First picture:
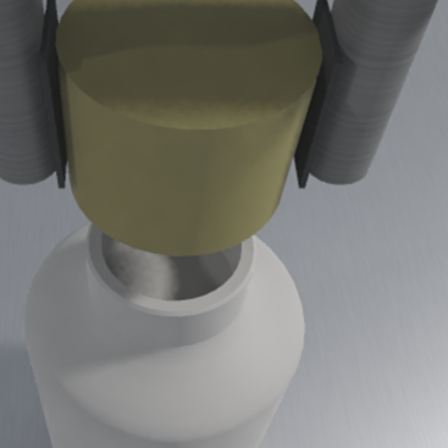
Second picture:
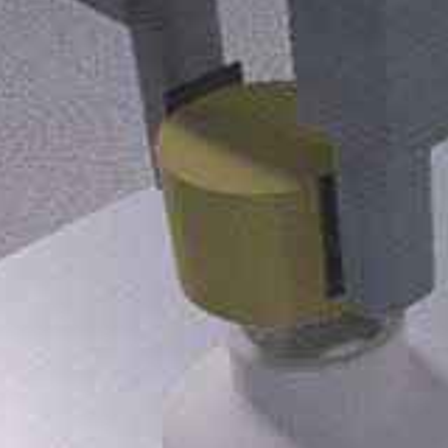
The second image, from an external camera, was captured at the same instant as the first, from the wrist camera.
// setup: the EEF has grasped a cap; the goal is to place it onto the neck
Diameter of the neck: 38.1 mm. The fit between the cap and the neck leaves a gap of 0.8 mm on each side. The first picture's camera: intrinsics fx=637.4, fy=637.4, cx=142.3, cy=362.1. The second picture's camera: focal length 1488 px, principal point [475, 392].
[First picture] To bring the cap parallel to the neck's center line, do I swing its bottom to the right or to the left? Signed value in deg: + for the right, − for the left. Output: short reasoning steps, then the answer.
Bottom at [176, 173]
20 mm back along its center line: [184, 88]
If it were straight, that would be at [184, 88]
The difference has a component of 0.0 px to the right
At about 5.63 px/mm, that's 0.0 / 5.63 = 0.0 mm
Its upper end leans asin(0.0 / 20) = 0° that way
=> 0
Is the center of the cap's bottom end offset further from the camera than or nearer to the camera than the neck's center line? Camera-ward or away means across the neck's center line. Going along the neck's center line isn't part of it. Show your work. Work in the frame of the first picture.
The first picture: bottom at [176, 173], neck at [171, 242]
The second picture: bottom at [287, 263], neck at [314, 314]
Let g be the gap along the axis, d the offset away from the first picture's camera, and s the offset to the right in the first picture
s ≈ -0.4 mm
In the first picture it looks 14.1 mm out along the axis: 0.65 g + 0.76 d = 14.1
In the second picture it looks 10.6 mm out along the axis: 0.81 g - 0.31 d + 0.49 s = 10.6
Solving: g = 15.4 mm, d = 5.4 mm
=> Further
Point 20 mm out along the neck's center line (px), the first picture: [178, 175]
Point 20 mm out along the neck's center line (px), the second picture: [306, 233]
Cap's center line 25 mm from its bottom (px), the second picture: [273, 154]
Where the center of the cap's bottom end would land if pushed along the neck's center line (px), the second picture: [294, 325]
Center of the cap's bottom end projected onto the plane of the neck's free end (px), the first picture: [171, 224]
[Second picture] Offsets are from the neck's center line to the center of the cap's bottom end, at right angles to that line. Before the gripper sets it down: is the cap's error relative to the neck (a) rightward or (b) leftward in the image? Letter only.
b
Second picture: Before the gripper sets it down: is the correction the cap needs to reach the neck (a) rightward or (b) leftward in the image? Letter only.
a
